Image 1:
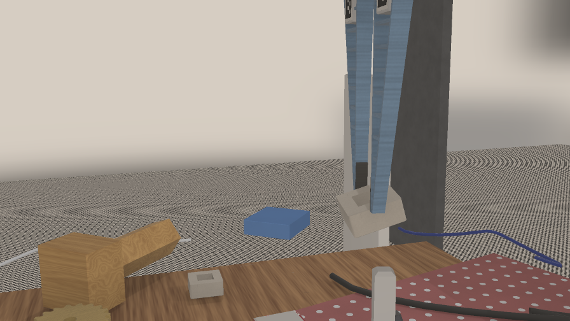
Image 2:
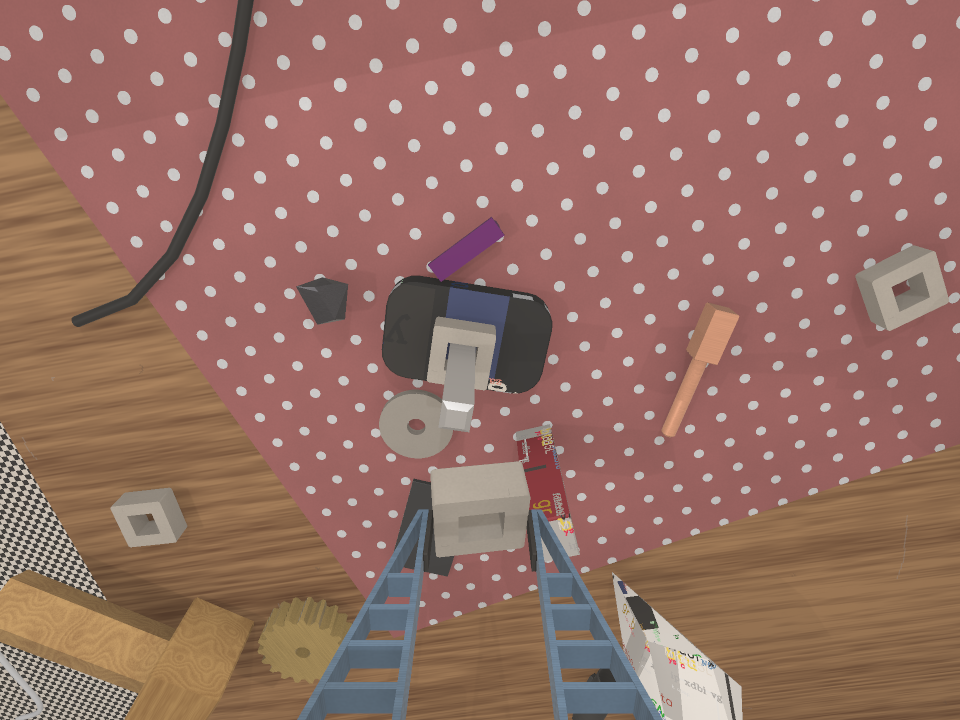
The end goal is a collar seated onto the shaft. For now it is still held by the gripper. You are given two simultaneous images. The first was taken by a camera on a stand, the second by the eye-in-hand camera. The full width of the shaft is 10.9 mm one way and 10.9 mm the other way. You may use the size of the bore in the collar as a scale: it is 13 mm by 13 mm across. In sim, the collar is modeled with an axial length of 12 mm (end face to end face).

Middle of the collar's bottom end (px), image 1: [373, 218]
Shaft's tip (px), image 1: [384, 269]
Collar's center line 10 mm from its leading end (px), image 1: [368, 200]
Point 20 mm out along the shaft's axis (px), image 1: [384, 232]
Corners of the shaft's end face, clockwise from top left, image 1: [376, 266], [389, 266], [391, 271], [378, 271]
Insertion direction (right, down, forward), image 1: [0.01, 0.98, 0.17]
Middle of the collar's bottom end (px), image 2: [475, 492]
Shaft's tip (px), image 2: [455, 419]
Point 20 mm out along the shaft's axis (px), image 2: [453, 451]
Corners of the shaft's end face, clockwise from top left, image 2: [447, 409], [467, 412], [464, 429], [444, 426]
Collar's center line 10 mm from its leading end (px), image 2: [480, 521]
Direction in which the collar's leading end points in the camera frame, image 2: [-0.13, -0.65, 0.75]
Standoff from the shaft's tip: 29.5 mm
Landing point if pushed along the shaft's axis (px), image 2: [476, 440]
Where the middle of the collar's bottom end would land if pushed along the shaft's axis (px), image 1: [372, 275]
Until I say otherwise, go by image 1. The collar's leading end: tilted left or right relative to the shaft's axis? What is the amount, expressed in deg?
14.3° right
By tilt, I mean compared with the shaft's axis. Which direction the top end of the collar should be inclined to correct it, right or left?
It should be inclined to the right.
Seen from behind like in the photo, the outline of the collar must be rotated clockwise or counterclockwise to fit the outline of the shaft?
clockwise
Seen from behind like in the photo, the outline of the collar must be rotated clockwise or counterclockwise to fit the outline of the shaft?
clockwise
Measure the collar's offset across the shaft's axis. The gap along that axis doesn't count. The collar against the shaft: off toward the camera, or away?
toward the camera
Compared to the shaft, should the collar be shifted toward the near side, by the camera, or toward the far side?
Toward the far side, 9.2 mm.
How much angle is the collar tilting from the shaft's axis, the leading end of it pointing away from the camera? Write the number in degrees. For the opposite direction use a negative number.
12.9
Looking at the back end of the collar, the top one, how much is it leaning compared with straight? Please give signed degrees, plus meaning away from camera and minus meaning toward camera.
-12.9°
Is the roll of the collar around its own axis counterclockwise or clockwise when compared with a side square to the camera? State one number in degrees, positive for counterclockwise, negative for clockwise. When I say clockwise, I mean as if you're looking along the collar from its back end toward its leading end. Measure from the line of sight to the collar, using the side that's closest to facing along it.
10.0
